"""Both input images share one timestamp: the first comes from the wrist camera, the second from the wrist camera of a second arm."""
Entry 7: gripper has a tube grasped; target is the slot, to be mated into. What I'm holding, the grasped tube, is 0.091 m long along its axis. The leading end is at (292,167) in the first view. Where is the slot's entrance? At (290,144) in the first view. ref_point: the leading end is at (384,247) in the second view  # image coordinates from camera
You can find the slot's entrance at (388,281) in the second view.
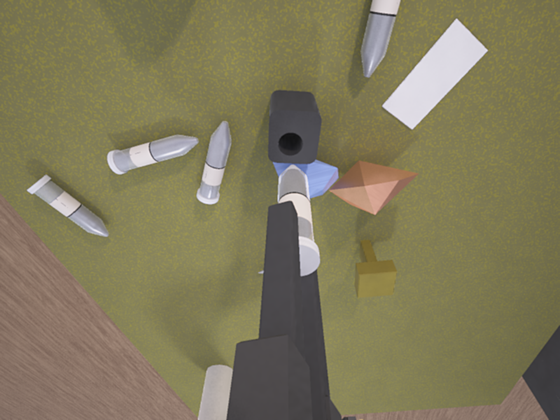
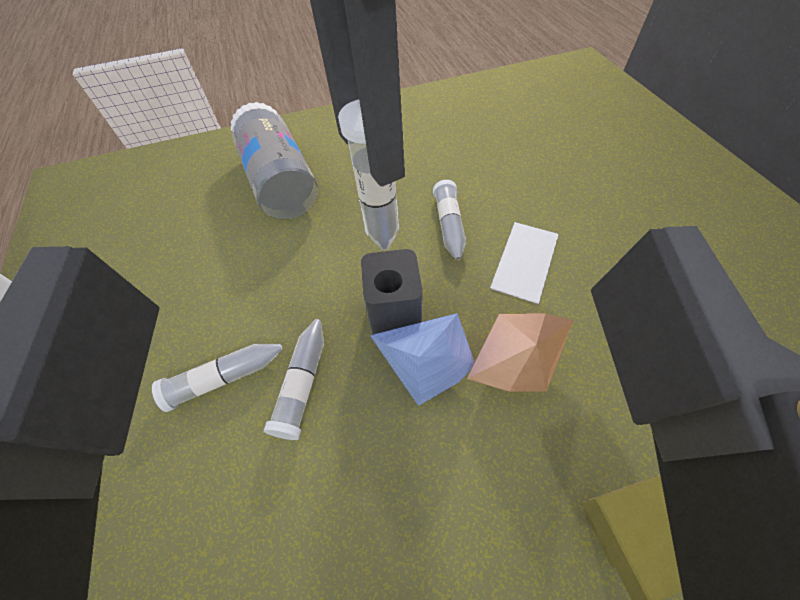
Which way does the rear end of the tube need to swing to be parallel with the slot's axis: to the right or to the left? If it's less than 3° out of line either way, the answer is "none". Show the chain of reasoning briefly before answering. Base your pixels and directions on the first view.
Leading end at (292,167)
30 mm back along its center line: (293,191)
If it were straight, that would be at (294,190)
The difference has a component of 1.1 px to the left
At about 1.52 px/mm, that's 1.1 / 1.52 = 0.7 mm
Its rear end leans asin(0.7 / 30) = 1° that way, so its leading end points to the right
Answer: none
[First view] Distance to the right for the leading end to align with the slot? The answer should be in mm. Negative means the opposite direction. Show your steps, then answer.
Leading end at (292,167), slot at (290,144)
Gap along the axis ≈ 38.2 mm
Pushed straight in, it lands at (290,145)
Its miss has a component of 0.3 px to the right
Scale that way ≈ 1.19 px/mm
Offset = 0.3 / 1.19 = 0.3 mm
Answer: -0.3
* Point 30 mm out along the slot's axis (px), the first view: (291,161)
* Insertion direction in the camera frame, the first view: [-0.01, -0.61, 0.80]
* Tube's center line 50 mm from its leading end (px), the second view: (376,187)
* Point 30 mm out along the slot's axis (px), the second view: (385,254)
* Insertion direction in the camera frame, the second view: [0.04, 0.54, 0.84]
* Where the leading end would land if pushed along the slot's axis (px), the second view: (388,282)
